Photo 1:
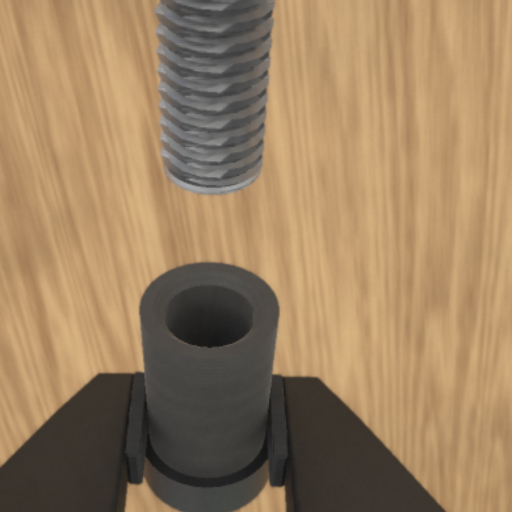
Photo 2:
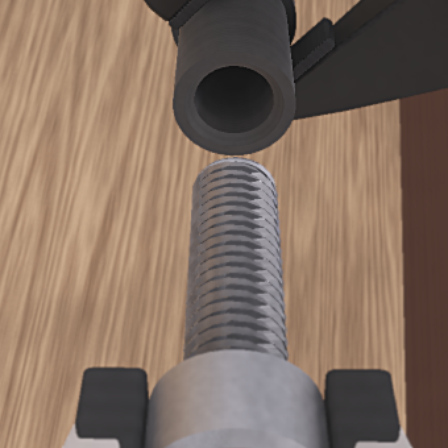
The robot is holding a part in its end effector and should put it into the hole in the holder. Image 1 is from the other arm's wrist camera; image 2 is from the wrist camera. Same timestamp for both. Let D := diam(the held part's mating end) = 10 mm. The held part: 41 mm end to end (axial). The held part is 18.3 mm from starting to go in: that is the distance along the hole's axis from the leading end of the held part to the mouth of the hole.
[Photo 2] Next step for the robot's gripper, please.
It's lined up and straight, so slide it straight in.
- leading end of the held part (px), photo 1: (212,168)
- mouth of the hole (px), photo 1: (209,307)
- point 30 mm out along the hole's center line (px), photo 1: (214,46)
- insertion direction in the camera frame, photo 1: [-0.01, 0.65, 0.76]
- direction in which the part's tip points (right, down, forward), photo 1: [-0.01, 0.65, 0.76]
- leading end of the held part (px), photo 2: (234,189)
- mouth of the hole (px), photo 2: (234,105)
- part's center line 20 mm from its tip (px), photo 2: (235,312)
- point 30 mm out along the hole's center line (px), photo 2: (235,256)
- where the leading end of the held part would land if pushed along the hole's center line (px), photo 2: (234,105)
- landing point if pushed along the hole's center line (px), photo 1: (209,307)
